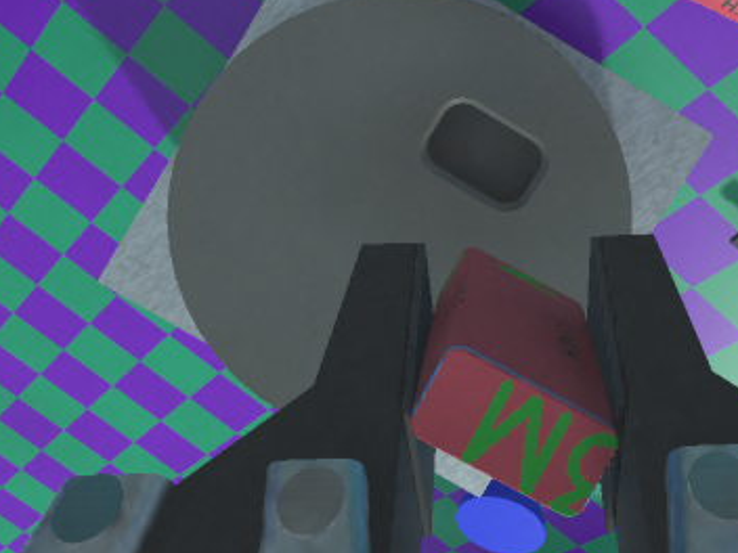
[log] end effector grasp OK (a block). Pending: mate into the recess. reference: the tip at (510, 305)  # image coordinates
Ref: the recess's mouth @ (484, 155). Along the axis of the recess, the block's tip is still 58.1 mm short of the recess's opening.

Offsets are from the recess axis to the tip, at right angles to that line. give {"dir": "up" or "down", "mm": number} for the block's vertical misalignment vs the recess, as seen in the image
{"dir": "down", "mm": 3}
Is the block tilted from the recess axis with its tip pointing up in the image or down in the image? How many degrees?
3° down
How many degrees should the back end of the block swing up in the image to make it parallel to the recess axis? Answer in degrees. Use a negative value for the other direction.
-3
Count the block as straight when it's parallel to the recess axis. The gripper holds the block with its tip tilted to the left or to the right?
The tip is tilted to the right.
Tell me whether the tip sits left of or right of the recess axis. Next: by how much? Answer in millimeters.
3 mm right
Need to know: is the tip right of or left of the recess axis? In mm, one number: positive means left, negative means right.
-3
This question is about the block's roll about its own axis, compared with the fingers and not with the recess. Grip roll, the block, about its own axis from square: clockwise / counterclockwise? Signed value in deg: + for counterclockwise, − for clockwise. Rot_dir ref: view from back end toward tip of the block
-31
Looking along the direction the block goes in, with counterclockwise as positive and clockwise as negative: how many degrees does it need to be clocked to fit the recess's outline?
-3°
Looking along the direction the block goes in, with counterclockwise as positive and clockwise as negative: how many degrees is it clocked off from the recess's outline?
3°
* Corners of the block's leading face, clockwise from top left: (467, 241), (588, 307), (554, 369), (433, 304)
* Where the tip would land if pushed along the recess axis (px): (498, 170)
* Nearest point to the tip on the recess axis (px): (487, 280)
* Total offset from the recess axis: 4 mm
